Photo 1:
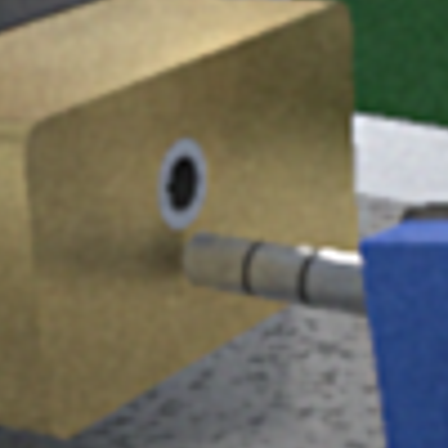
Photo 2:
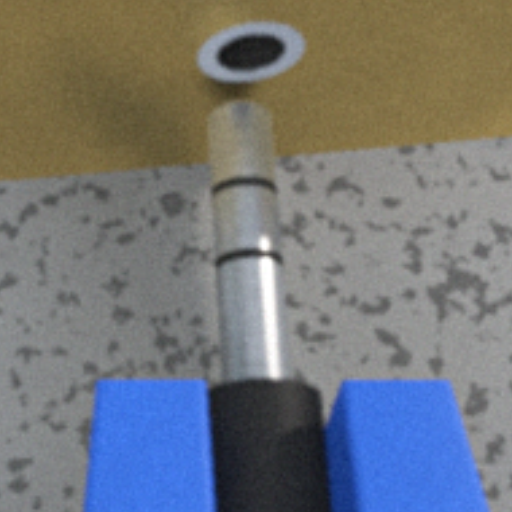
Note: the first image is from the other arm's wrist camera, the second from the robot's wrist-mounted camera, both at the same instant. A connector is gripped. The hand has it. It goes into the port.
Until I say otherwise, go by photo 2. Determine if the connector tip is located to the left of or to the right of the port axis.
Left

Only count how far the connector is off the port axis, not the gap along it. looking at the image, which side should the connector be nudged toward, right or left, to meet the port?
right

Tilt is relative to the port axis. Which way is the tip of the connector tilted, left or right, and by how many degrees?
Right, 4 degrees

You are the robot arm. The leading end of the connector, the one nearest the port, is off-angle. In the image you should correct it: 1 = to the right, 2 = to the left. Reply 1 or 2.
2

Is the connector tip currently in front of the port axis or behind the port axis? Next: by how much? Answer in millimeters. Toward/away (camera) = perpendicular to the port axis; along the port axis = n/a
Behind, 8.2 mm

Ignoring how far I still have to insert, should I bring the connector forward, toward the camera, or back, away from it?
I should bring it forward.
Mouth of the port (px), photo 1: x=182, y=183
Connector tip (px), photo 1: x=193, y=257
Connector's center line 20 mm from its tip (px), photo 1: x=341, y=283
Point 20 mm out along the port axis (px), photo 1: x=337, y=200
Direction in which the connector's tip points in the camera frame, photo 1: [-0.77, -0.16, 0.62]
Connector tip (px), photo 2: x=238, y=110
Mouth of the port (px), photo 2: x=250, y=52
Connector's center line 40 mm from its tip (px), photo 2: x=265, y=509
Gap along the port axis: 1.4 mm
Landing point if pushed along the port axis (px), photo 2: x=236, y=98
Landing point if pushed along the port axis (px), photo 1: x=183, y=256

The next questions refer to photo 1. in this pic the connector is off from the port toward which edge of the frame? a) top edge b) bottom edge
b

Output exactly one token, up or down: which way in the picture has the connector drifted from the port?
down
